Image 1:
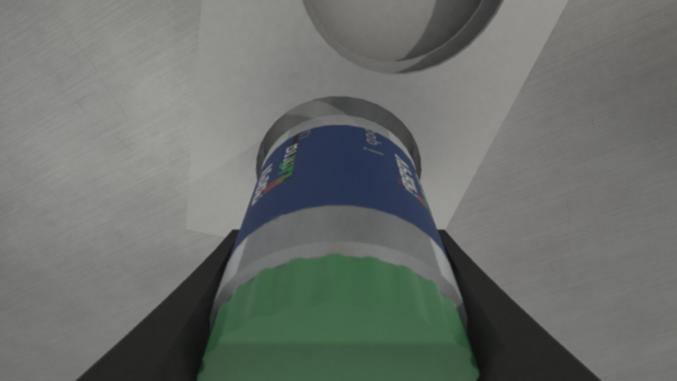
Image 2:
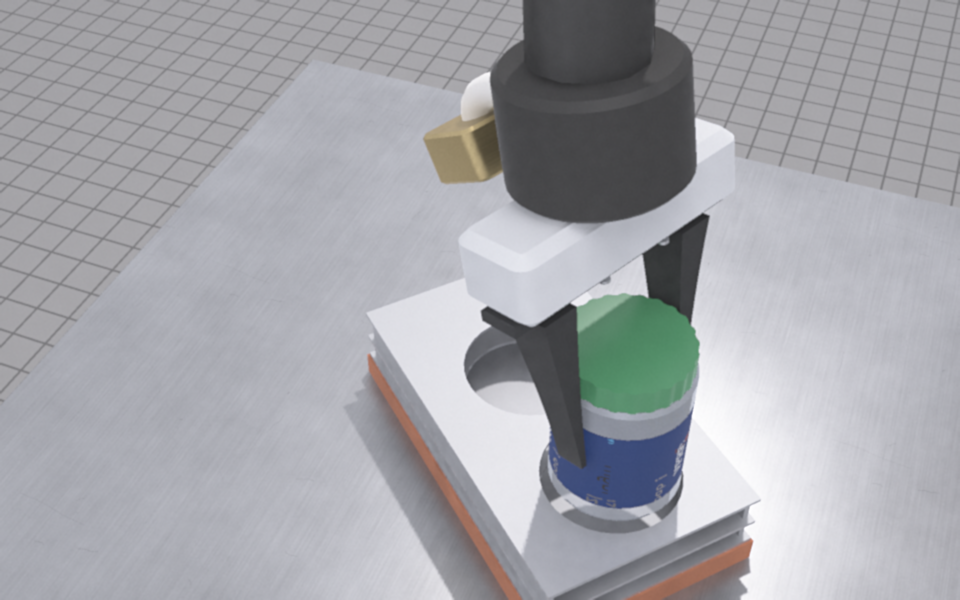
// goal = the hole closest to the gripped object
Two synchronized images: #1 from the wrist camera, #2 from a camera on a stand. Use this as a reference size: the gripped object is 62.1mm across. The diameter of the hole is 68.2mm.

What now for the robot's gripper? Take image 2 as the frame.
It's lined up and straight, so slide it straight in.
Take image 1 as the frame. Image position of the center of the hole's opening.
[338, 176]
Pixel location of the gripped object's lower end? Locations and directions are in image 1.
[338, 186]
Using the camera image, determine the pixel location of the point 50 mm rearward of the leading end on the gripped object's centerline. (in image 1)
[338, 276]
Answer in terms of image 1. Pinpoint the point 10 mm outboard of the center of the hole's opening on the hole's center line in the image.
[338, 189]
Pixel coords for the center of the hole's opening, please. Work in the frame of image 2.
[611, 473]
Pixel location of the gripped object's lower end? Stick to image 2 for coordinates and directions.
[614, 468]
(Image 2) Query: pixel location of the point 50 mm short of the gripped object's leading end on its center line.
[622, 397]
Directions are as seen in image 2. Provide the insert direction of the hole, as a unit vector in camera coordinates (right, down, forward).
[0.00, 0.72, 0.70]
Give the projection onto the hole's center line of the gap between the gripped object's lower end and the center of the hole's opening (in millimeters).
5 mm
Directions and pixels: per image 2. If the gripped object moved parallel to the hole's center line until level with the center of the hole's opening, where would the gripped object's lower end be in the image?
[613, 475]
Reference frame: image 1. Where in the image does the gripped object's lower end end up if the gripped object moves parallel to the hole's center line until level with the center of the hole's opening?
[338, 179]
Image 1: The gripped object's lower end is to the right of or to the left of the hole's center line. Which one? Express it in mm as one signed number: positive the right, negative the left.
0
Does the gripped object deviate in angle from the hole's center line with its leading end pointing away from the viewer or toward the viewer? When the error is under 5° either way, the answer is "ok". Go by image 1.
ok
